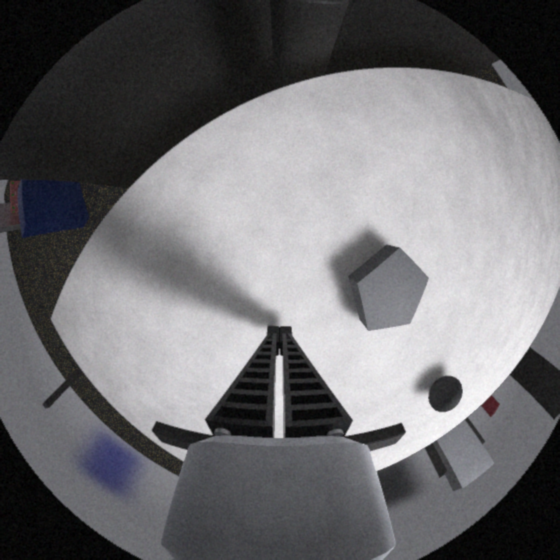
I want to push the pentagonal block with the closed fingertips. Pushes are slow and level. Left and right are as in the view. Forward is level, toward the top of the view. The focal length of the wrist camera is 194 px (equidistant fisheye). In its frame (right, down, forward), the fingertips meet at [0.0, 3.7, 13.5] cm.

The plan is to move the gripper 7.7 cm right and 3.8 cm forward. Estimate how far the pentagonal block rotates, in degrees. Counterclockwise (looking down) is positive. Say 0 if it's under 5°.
-26

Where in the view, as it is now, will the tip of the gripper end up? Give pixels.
[386, 280]

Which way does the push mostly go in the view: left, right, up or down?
right

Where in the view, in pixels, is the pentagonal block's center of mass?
[389, 290]

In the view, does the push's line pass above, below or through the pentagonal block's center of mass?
Above it

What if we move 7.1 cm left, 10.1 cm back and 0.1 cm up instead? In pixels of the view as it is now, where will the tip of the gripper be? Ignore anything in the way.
[211, 409]

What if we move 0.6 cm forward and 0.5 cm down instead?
[279, 321]
